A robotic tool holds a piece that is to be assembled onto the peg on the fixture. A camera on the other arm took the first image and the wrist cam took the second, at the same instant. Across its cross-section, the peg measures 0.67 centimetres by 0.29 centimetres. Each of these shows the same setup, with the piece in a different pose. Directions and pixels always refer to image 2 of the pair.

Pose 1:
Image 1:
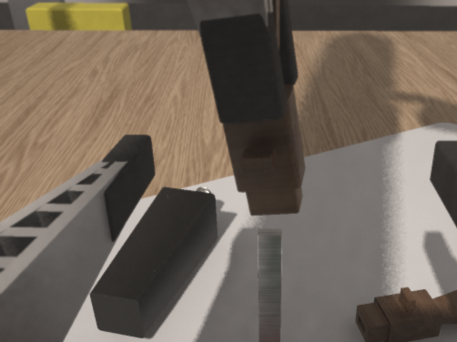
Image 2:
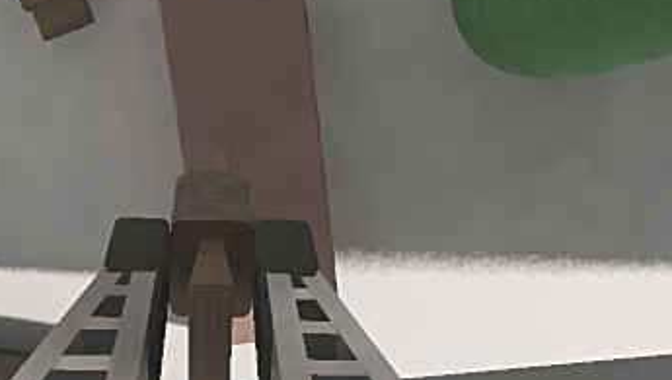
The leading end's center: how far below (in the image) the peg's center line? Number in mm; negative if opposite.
-1.6
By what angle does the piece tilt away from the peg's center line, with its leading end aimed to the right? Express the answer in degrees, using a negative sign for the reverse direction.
0.2
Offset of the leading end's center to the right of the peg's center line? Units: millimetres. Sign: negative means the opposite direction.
-2.1
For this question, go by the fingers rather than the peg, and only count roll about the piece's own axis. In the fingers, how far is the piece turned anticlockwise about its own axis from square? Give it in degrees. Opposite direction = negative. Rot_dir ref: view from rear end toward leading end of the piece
0.0
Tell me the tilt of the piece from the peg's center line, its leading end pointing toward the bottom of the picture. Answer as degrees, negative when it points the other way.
-9.6
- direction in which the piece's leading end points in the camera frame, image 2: [0.01, -0.44, 0.90]

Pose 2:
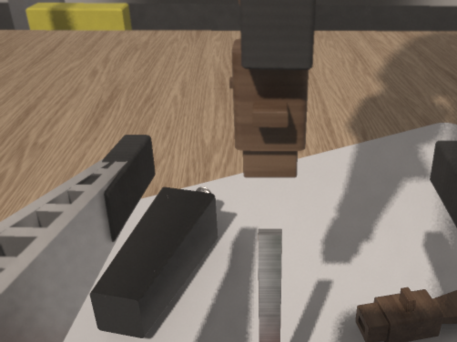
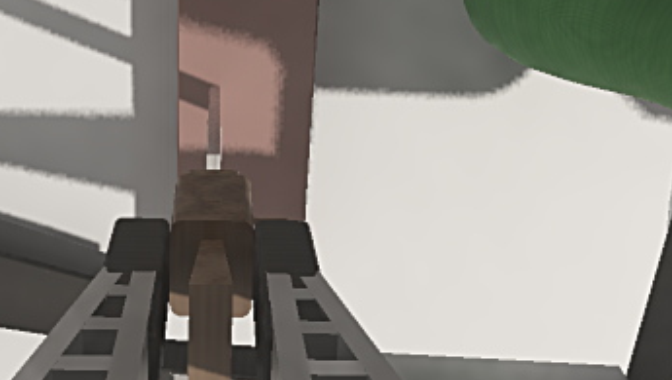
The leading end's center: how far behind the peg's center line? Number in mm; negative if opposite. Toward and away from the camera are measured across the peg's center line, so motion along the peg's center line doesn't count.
0.0
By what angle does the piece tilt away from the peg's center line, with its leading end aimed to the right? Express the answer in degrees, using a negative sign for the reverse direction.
0.0
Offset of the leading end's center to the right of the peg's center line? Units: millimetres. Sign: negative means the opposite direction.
0.0
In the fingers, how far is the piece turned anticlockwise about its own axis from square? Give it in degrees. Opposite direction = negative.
0.0
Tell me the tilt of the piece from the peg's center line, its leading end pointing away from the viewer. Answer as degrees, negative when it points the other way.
0.0
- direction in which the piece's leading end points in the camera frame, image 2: [0.01, -0.44, 0.90]
